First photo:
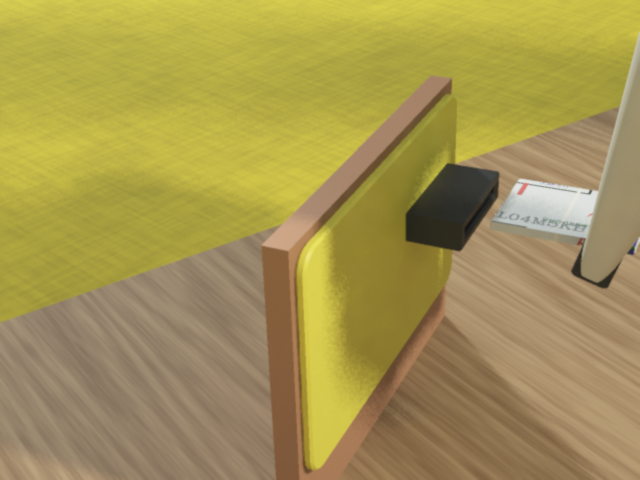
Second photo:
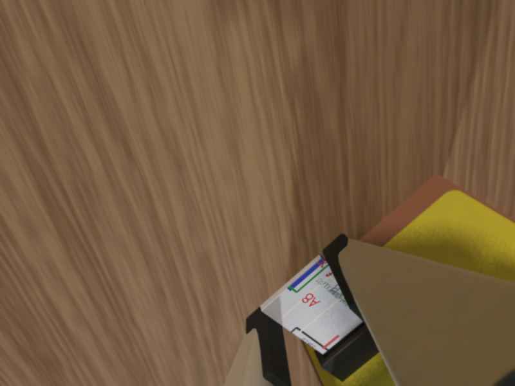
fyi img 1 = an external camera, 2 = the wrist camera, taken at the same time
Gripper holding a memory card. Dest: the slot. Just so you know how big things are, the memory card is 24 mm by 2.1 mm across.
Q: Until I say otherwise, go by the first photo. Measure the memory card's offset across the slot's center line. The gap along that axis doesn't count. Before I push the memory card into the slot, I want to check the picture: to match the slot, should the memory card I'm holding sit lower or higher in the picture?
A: lower
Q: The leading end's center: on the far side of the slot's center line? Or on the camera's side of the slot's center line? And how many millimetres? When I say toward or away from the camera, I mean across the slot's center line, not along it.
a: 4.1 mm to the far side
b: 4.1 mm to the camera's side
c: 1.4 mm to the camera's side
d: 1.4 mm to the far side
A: b
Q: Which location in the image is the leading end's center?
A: [504, 203]
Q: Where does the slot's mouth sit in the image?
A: [481, 210]
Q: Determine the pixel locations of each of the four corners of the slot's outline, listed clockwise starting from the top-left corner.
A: [496, 184], [496, 193], [465, 237], [465, 228]
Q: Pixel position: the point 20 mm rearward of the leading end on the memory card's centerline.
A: [590, 217]
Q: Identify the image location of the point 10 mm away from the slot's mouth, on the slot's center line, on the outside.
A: [522, 217]
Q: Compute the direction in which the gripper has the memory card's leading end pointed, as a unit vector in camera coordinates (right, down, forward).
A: [-0.91, -0.18, 0.37]
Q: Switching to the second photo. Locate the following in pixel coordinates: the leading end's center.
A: [349, 329]
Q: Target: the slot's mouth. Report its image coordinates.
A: [348, 332]
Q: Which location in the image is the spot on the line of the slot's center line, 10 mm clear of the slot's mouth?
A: [332, 319]
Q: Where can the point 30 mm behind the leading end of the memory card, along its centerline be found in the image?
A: [294, 285]
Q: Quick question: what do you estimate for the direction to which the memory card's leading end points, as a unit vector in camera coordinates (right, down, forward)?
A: [0.65, 0.60, 0.47]
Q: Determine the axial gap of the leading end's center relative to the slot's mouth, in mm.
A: 6.3 mm
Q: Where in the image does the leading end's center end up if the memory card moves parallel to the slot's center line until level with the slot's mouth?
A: [358, 337]
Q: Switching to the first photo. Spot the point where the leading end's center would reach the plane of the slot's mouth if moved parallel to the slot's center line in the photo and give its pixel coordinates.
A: [479, 198]
